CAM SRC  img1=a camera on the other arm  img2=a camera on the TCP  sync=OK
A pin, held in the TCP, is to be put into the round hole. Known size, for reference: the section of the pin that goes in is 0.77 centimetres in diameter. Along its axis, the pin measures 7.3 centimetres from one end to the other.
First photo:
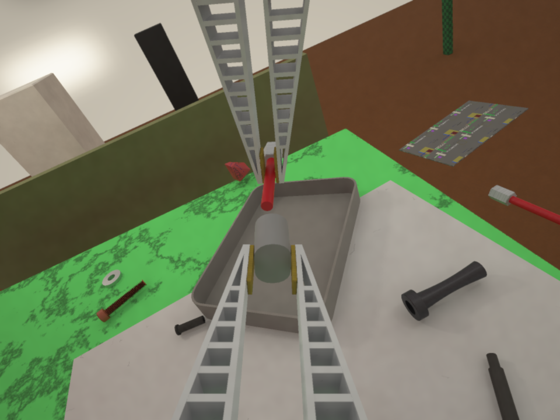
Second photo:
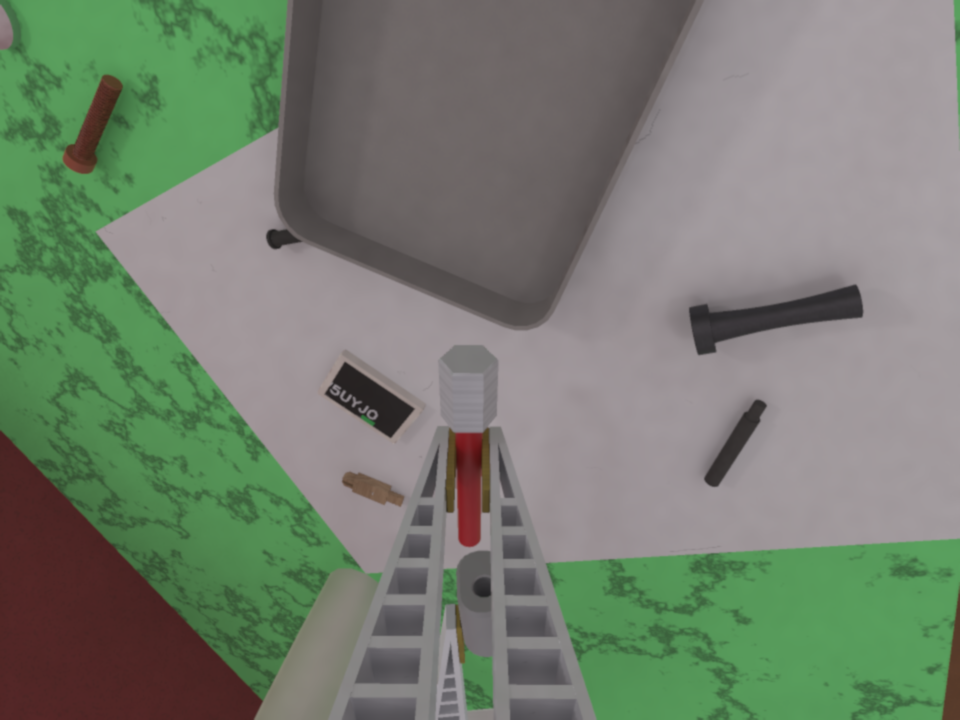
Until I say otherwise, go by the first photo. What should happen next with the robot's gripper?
Tilt the pin's rear end 5° left and 3° to the far side, pivoting on its tip. Shift the pin 0.0031 m right and 0.0019 m to the near side. Then guide it straight in.
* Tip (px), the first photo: [266, 206]
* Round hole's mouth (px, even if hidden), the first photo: [272, 228]
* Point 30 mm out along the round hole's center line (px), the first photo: [271, 198]
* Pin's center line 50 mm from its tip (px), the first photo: [271, 164]
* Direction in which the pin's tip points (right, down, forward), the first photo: [-0.04, 0.64, -0.77]
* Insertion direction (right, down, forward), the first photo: [0.04, 0.60, -0.80]
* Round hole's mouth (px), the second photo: [484, 585]
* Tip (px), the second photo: [469, 537]
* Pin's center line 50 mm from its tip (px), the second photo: [468, 426]
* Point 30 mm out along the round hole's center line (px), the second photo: [477, 529]
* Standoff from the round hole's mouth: 0.0242 m
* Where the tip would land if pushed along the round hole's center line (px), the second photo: [475, 582]
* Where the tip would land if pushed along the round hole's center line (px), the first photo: [267, 231]
